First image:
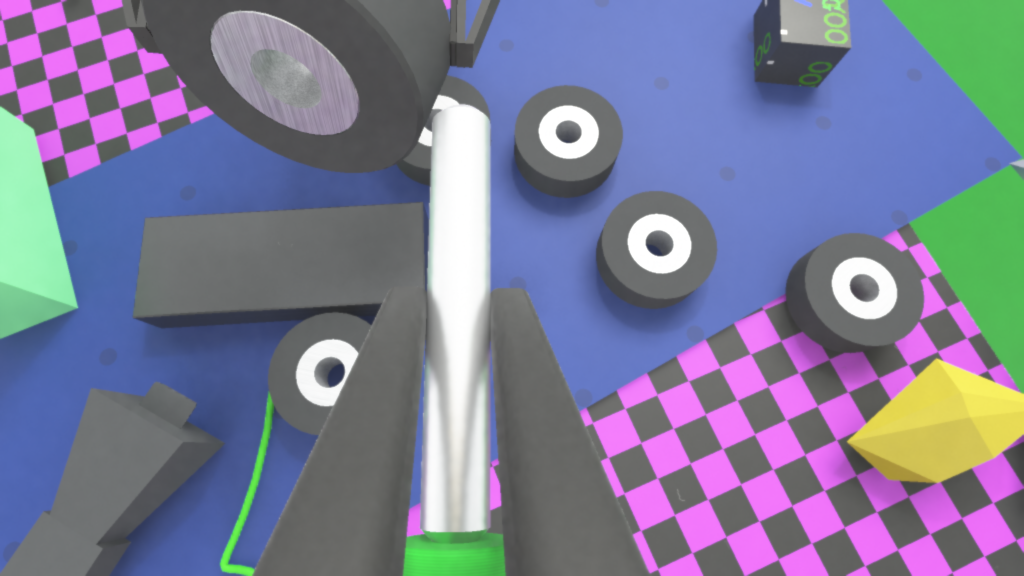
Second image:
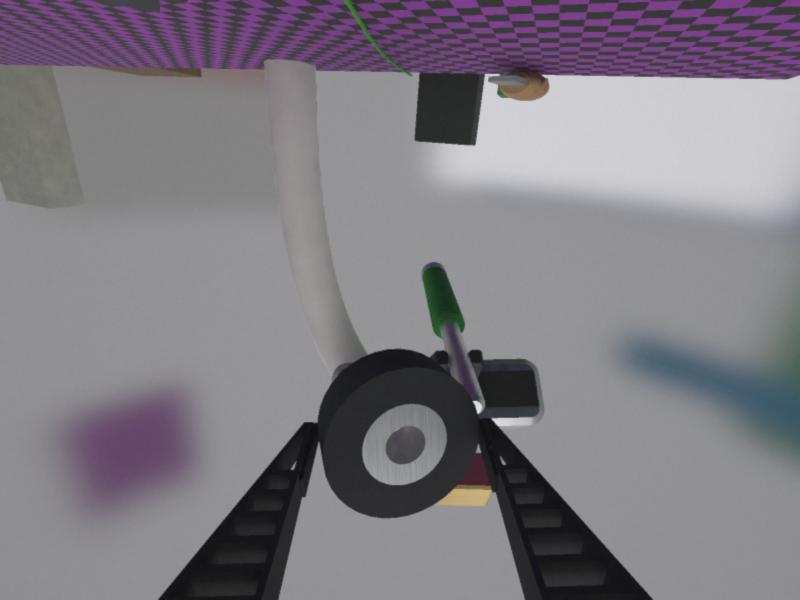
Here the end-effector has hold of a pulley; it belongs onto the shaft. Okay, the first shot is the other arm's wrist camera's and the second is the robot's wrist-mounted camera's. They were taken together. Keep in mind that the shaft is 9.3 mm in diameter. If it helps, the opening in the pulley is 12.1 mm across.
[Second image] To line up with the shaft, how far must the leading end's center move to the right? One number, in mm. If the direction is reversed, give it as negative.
28.5
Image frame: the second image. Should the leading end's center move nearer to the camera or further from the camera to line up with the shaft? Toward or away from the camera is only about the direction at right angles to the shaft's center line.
further
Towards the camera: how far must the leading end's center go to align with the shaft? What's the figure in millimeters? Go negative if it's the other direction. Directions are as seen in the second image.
-7.6
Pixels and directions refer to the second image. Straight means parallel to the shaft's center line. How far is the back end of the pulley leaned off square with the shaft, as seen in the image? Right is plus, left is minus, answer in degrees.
17°
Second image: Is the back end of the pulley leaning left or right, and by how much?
Right, 17°
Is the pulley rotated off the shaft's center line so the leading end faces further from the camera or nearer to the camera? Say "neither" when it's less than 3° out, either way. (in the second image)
further
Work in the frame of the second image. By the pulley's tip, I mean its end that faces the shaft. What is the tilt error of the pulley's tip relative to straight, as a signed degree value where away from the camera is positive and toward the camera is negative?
+9°
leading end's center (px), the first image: [286, 80]
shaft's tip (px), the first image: [461, 115]
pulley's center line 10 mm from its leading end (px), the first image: [310, 41]
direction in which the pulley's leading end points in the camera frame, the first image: [-0.25, 0.85, -0.46]
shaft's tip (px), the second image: [473, 408]
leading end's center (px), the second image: [389, 416]
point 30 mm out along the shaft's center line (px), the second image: [493, 477]
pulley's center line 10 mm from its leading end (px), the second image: [398, 431]
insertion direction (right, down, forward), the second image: [-0.02, -0.40, 0.92]
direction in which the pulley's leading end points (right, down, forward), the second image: [-0.29, -0.19, 0.94]
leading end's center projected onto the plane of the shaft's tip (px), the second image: [389, 401]
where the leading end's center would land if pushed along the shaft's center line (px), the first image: [281, 121]
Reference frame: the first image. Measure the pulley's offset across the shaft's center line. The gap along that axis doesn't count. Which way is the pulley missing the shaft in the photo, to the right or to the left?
It's missing it to the left.
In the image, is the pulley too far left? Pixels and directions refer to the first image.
Yes
